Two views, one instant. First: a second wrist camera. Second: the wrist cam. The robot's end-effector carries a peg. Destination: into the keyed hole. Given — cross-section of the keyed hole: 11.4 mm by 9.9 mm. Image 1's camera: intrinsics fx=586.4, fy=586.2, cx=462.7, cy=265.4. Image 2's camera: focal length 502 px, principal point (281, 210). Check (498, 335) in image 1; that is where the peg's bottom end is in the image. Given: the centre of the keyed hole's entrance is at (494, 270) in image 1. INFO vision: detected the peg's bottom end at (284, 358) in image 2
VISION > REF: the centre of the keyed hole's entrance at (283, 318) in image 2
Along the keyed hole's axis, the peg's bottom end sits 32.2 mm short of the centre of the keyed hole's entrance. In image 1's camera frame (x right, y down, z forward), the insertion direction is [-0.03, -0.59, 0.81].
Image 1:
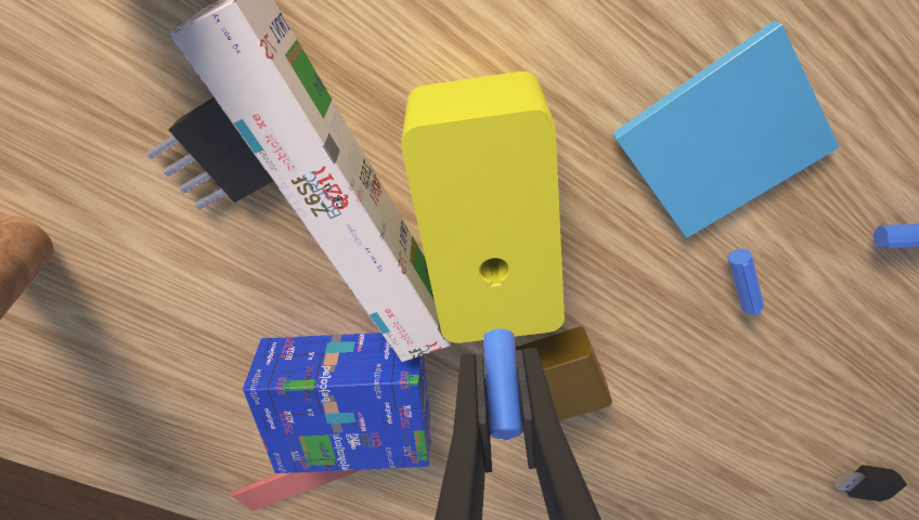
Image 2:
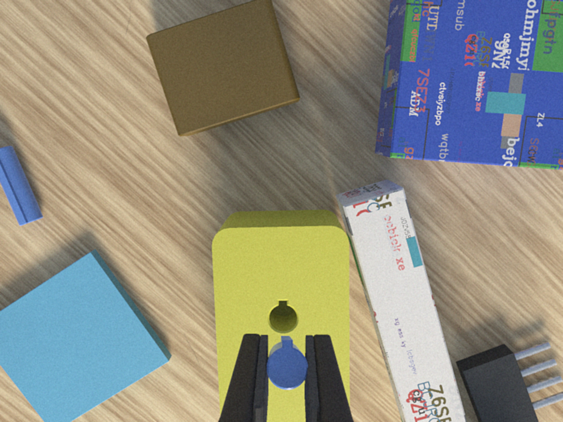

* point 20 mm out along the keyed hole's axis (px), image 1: (498, 307)
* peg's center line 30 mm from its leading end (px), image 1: (506, 431)
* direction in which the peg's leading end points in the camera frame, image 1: [-0.04, -0.85, 0.53]
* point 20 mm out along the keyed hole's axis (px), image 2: (282, 342)
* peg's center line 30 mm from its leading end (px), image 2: (287, 367)
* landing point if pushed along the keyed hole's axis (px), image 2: (285, 316)
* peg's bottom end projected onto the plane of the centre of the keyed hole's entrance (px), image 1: (491, 272)
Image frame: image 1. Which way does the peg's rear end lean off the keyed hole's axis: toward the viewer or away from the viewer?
away
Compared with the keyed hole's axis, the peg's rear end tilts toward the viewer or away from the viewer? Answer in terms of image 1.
away
